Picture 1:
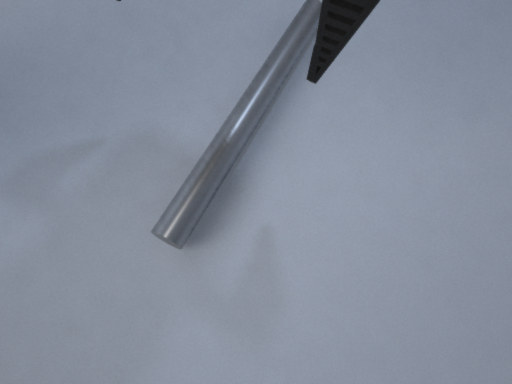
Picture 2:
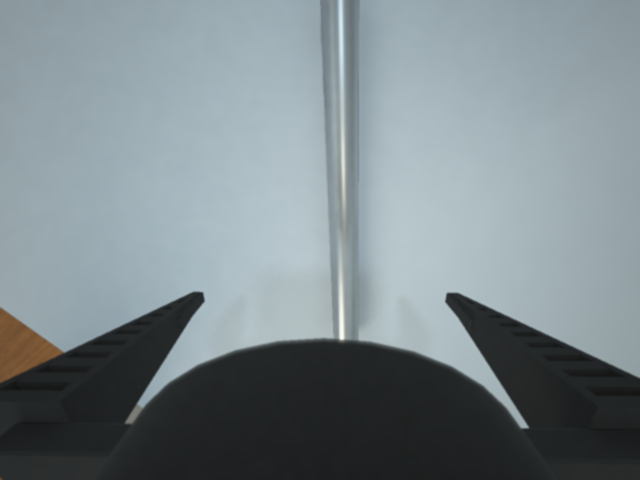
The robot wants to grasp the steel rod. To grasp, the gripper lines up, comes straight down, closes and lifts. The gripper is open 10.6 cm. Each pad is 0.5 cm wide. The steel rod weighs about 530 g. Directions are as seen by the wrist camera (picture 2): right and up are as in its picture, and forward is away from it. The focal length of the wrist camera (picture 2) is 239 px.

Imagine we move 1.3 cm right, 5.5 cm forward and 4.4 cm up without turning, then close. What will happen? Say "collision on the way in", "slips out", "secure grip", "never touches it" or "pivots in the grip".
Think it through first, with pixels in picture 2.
Open fingertips: [263, 212] and [422, 211]
Their height above the table: 0.8 cm
Way in: clear.
The fingers overlap it by 1.2 cm from their tips.
Width at the pads: 1.9 cm
Once gripped, the pads press on it head-on.
Weight: about 530 g
Center of mass: [343, 212], 0.1 cm horizontally from the middle of where it's gripped
The pads can hold that.
Answer: secure grip
